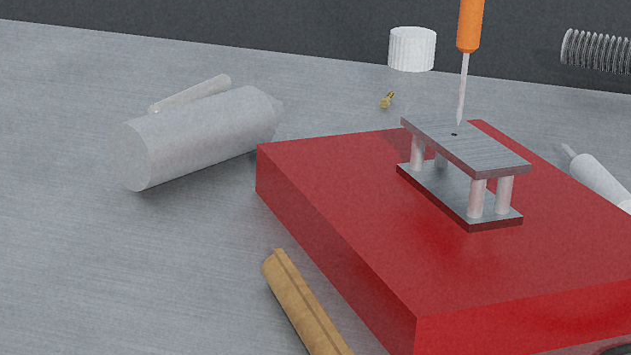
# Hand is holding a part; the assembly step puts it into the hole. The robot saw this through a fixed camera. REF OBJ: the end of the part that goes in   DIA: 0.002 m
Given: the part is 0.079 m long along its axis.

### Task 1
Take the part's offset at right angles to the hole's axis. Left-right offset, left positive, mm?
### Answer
-0.9 mm
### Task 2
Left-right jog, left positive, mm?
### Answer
0.9 mm
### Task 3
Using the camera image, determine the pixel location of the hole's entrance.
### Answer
x=454, y=134
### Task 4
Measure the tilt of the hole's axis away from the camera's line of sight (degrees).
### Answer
69 deg
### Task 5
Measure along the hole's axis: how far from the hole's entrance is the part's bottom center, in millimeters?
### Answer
1.1 mm
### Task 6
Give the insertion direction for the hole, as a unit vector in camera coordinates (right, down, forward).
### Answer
[-0.03, 0.91, 0.41]
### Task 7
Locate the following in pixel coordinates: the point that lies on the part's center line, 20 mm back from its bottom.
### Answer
x=464, y=70
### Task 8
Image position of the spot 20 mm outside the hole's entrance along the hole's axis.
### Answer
x=460, y=79
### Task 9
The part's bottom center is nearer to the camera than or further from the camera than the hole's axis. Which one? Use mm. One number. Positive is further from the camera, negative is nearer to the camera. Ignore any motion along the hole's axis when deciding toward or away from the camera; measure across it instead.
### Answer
6.1
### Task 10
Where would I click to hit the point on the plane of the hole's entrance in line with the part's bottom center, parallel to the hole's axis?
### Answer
x=457, y=128
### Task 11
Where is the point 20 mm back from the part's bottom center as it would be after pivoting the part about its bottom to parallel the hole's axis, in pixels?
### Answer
x=464, y=70
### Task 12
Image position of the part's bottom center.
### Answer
x=458, y=125
